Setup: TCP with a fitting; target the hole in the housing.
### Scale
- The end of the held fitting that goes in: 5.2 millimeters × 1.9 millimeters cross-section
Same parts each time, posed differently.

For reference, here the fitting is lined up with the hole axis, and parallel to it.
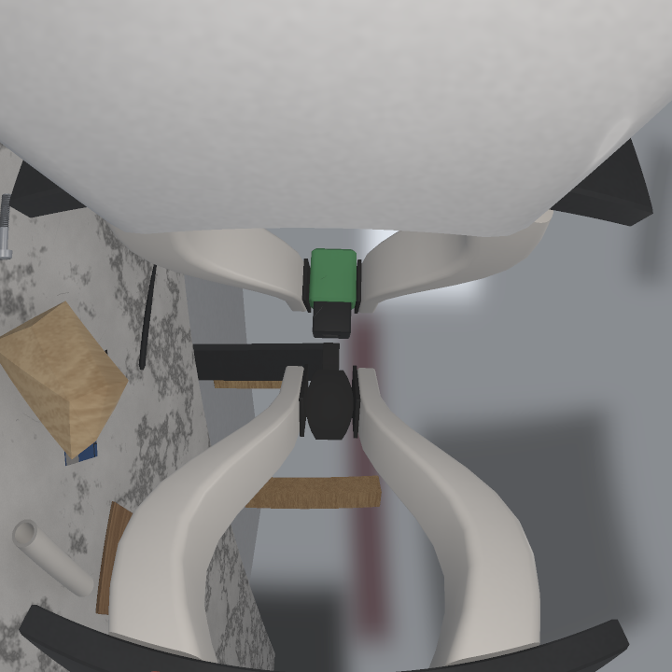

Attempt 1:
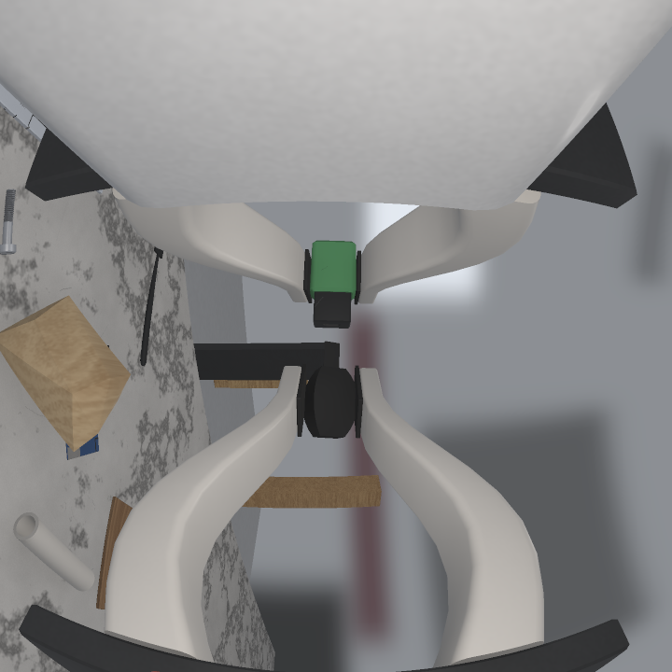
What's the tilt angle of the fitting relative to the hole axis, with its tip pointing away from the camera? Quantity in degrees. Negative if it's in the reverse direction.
8
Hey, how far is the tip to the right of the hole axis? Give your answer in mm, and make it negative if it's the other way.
0.0
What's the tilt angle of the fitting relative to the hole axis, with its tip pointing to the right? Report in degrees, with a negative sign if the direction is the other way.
0
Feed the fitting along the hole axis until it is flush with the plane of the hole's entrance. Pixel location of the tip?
(331, 325)
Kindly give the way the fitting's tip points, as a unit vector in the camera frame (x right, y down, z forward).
[0.02, -0.93, 0.36]

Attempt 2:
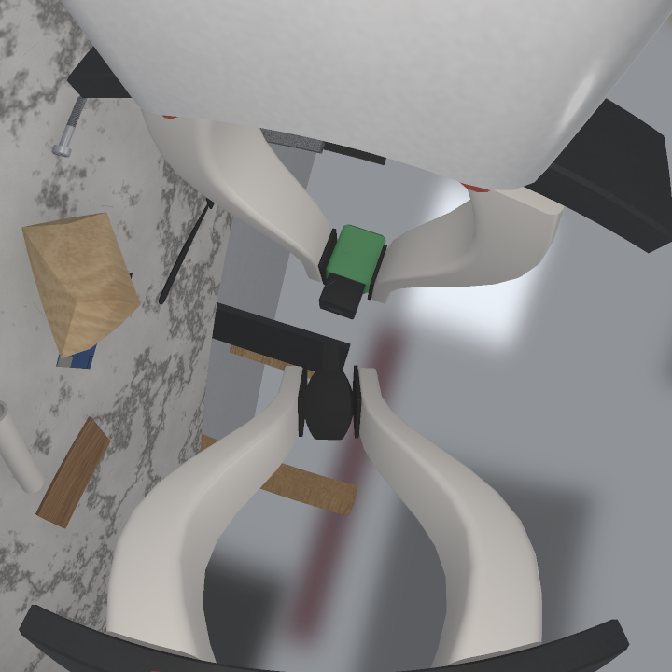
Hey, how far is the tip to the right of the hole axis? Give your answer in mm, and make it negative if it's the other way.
2.1
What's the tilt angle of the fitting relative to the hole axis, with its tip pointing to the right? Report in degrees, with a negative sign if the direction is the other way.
-18
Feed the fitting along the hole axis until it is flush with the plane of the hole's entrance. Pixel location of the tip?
(341, 315)
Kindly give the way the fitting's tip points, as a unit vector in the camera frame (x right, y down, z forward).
[0.02, -0.97, 0.22]

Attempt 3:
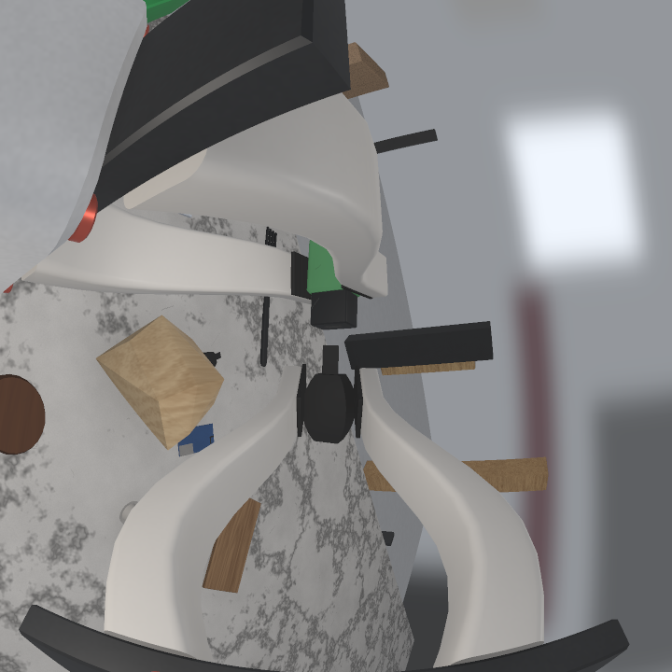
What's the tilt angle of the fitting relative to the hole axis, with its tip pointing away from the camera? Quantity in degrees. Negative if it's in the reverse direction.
-9
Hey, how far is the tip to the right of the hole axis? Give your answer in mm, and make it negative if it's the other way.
-0.5
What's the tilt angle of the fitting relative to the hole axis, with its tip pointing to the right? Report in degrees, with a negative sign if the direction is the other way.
0
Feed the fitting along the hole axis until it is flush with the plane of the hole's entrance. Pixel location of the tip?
(332, 329)
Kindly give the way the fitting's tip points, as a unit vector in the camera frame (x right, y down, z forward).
[0.03, -1.00, 0.02]

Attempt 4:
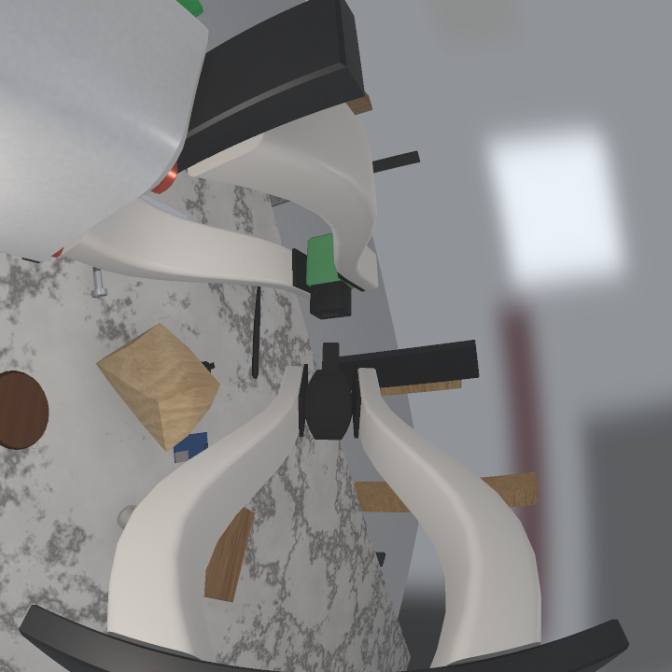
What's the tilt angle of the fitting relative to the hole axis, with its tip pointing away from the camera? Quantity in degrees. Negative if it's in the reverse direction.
-1
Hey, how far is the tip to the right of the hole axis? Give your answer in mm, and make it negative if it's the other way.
0.2
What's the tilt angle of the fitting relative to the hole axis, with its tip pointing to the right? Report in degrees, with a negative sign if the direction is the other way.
1
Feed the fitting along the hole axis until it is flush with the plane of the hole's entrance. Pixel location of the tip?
(331, 311)
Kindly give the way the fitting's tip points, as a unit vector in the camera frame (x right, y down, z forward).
[0.02, -0.97, 0.22]

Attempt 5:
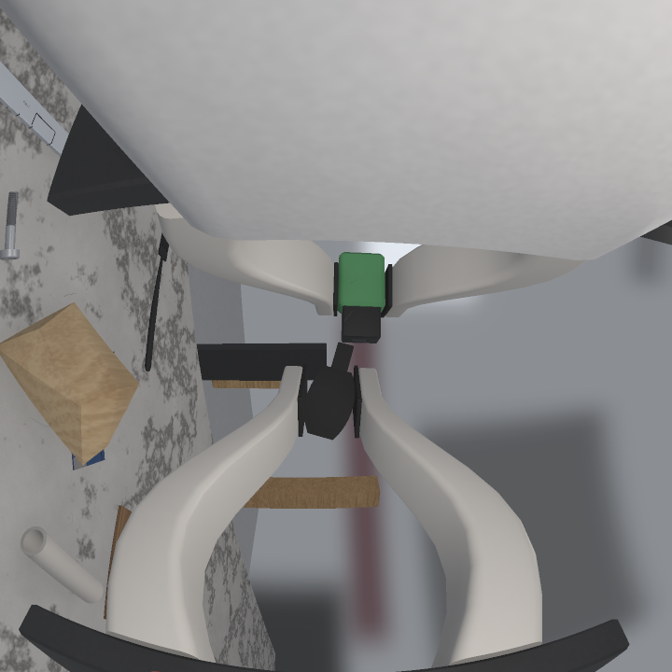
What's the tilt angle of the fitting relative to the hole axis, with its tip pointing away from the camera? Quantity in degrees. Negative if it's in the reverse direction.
4
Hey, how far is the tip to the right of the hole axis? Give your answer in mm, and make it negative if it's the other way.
-4.5
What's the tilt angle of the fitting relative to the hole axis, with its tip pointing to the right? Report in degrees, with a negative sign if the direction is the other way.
14
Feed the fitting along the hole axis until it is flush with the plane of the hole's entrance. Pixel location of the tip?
(346, 340)
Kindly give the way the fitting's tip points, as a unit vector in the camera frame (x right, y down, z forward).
[0.27, -0.93, 0.27]

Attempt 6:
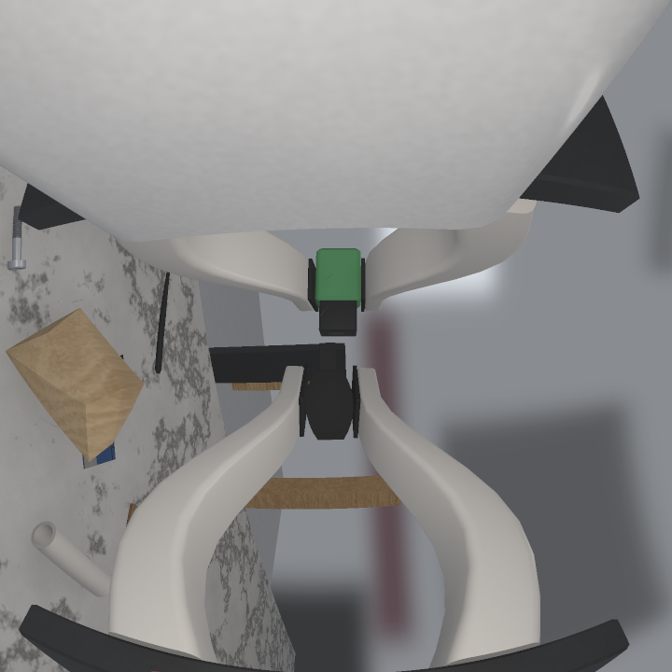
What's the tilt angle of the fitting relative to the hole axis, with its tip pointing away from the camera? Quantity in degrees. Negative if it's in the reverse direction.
0
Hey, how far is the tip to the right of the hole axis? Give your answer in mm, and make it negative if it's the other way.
-3.4
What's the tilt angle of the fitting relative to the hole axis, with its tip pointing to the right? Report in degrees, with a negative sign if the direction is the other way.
-3
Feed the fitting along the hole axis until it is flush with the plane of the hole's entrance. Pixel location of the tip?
(327, 332)
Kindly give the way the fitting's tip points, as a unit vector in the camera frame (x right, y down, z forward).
[-0.04, -0.97, 0.22]

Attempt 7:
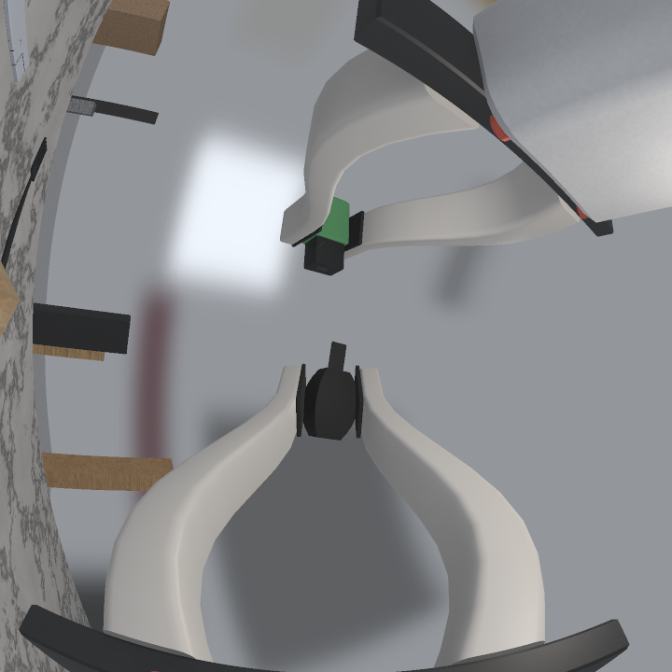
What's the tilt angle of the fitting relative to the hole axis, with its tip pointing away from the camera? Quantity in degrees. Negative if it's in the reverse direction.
3
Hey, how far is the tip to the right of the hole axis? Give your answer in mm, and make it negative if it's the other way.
5.9
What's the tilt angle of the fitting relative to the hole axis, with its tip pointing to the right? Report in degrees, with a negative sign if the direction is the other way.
6
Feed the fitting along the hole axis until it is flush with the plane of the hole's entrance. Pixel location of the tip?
(340, 263)
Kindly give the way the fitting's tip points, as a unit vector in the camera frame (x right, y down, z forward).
[0.14, -0.95, 0.27]
